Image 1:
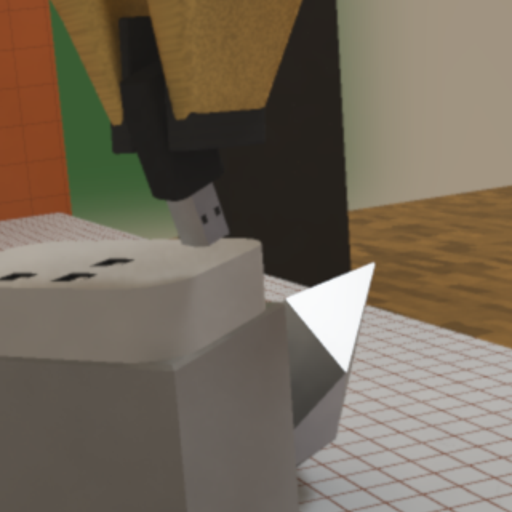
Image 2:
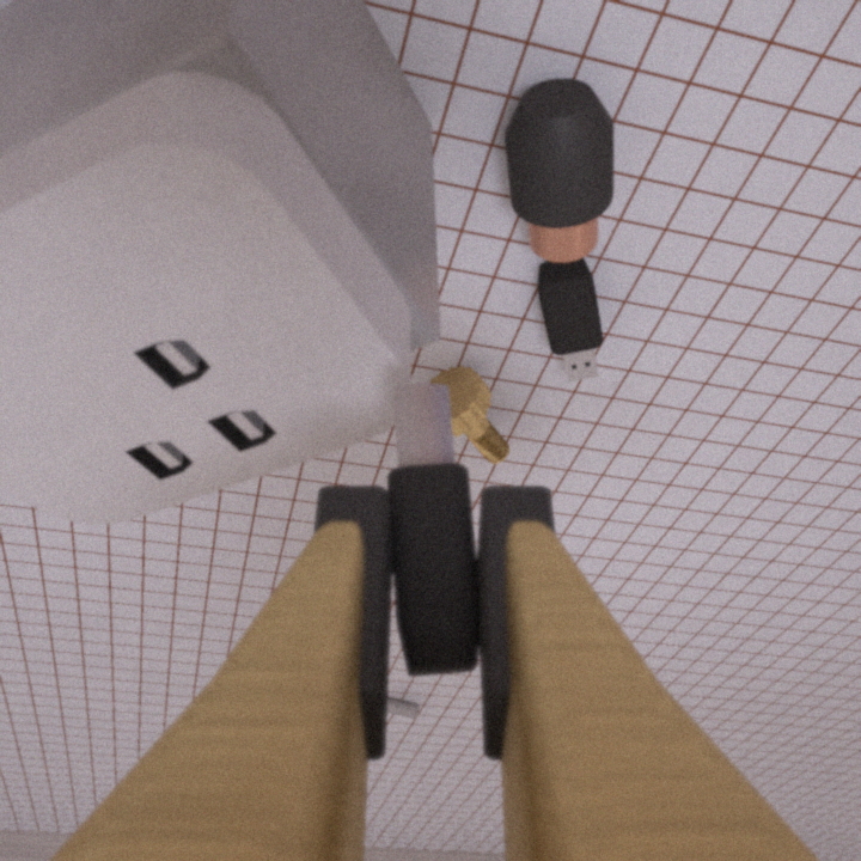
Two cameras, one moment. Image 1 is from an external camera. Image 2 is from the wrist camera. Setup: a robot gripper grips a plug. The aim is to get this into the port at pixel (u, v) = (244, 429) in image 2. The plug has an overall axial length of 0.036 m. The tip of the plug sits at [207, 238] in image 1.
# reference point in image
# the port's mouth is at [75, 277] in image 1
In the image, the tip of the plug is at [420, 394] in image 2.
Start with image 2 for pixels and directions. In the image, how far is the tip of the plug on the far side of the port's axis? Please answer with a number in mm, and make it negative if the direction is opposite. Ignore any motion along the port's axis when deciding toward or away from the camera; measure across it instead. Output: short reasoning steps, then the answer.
Image 2: tip at [420, 394], port at [244, 429]
Image 1: tip at [207, 238], port at [75, 277]
Let g be the gap along the axis, d the offset away from image 2's camera, and s the offset to the right in image 2
s ≈ 24.7 mm
In image 2 it looks -7.9 mm out along the axis: 0.78 g + 0.63 d - 0.07 s = -7.9
In image 1 it looks 27.4 mm across the axis (right is positive): -0.92 d + 0.38 s = 27.4
Solving: g = 7.9 mm, d = -19.6 mm
Answer: -19.6
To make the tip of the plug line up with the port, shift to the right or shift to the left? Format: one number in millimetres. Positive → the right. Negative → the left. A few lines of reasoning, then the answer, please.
Tip at [420, 394], port at [244, 429]
Gap along the axis ≈ 7.8 mm
Pushed straight in, it lands at [419, 353]
Its miss has a component of 169.1 px to the right
Scale that way ≈ 6.86 px/mm
Offset = 169.1 / 6.86 = 24.7 mm
Answer: -24.7
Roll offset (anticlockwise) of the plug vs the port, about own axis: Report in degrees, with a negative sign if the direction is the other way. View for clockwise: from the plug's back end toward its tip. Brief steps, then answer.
Across its tip, its midline runs from [393, 396] to [447, 392]
Matched to the port, that would run from [396, 400] to [445, 388]
So it's rolled about 26° clockwise
Answer: -26
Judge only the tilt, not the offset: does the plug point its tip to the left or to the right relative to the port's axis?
Left
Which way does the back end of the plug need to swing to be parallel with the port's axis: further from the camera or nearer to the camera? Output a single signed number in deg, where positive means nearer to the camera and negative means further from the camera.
19
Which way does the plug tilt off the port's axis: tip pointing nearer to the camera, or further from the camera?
Nearer
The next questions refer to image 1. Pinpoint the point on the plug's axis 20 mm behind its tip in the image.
[176, 148]
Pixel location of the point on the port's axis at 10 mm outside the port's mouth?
[70, 231]
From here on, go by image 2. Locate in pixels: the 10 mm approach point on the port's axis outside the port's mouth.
[236, 481]
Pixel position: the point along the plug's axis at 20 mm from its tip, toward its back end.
[431, 539]
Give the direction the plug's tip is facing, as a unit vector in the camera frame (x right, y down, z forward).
[-0.08, -0.93, 0.35]
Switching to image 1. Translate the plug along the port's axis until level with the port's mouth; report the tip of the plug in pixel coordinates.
[211, 275]
